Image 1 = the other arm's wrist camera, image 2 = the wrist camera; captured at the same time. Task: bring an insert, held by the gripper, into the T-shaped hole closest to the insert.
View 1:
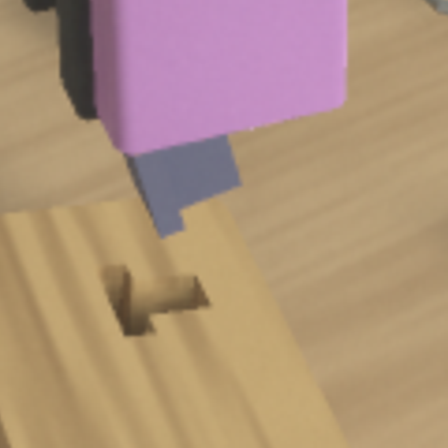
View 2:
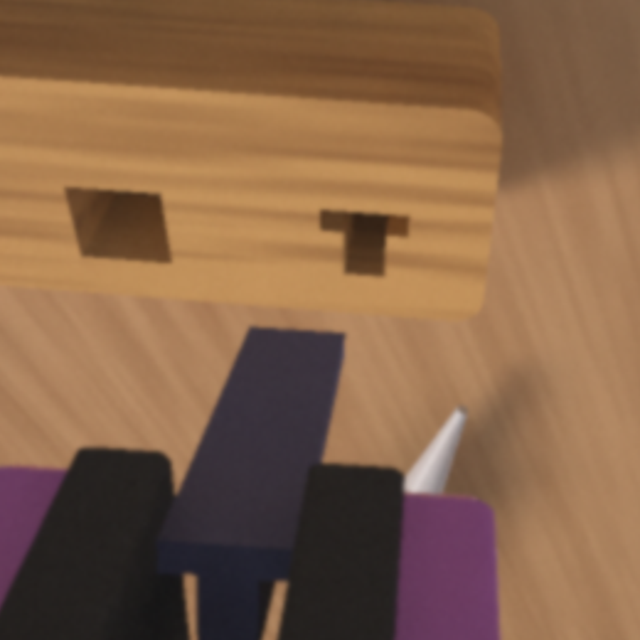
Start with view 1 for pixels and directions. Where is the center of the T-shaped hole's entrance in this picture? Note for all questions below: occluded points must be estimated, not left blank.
(156, 296)

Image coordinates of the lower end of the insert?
(190, 189)

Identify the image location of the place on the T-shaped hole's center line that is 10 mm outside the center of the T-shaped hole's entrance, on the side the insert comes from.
(168, 219)

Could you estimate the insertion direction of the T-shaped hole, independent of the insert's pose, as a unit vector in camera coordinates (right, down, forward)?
[-0.07, 0.85, 0.53]

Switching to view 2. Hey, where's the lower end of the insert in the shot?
(296, 372)

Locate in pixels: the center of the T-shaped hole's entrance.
(364, 244)

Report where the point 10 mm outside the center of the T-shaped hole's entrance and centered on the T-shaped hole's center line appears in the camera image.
(352, 314)

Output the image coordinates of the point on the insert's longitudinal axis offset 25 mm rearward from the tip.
(232, 584)

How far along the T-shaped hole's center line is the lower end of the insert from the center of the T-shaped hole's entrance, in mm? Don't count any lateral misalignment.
17.8 mm

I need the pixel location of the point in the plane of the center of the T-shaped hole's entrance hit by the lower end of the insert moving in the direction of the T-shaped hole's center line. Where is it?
(325, 239)

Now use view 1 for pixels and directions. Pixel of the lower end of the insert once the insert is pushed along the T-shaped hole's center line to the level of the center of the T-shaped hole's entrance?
(167, 327)

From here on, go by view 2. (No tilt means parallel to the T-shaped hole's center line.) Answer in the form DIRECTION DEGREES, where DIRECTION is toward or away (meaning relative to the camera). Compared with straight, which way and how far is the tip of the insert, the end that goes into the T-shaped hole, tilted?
away 20

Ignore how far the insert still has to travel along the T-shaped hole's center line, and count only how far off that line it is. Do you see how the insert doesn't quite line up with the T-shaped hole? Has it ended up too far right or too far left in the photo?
It's ended up too far left.

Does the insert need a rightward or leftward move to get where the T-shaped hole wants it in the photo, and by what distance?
Rightward, 4.4 mm
